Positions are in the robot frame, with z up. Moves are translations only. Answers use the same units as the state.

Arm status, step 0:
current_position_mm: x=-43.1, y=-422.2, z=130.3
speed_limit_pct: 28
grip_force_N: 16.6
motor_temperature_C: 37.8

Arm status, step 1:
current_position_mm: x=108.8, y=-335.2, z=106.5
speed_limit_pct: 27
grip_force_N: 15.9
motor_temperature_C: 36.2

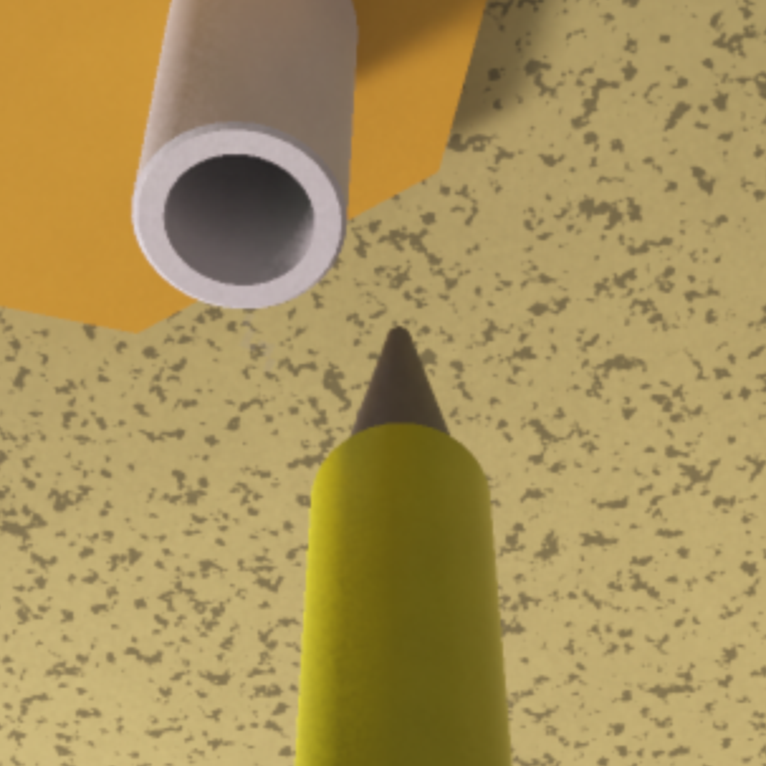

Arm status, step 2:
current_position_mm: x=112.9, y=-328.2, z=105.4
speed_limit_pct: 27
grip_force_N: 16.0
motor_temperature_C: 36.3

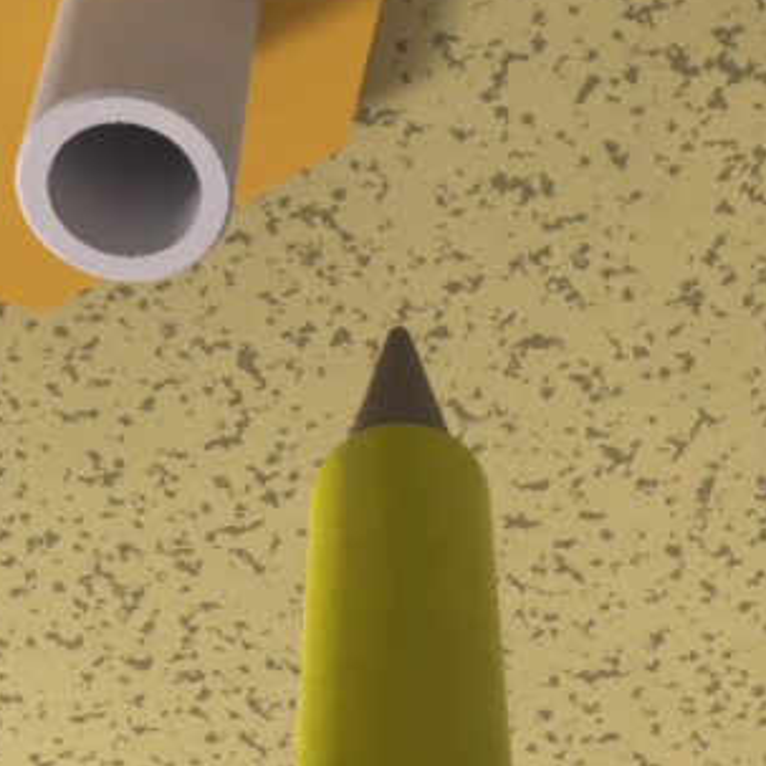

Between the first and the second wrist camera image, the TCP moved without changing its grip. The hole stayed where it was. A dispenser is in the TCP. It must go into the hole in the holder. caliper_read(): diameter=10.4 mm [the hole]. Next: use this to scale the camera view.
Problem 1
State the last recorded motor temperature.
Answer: 36.3 C
